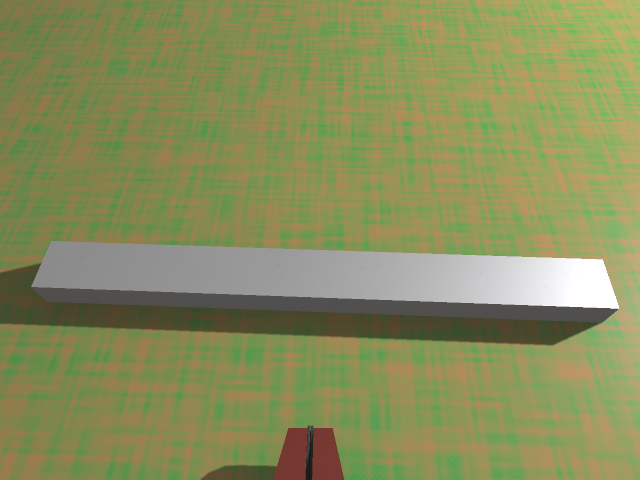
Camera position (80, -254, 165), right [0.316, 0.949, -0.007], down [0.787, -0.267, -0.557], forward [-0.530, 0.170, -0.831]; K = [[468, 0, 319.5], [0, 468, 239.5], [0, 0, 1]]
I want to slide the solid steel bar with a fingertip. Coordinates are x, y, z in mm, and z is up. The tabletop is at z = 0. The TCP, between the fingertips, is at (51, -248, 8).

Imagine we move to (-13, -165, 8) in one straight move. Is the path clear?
No.

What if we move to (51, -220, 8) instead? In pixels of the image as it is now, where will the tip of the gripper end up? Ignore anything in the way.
(394, 410)
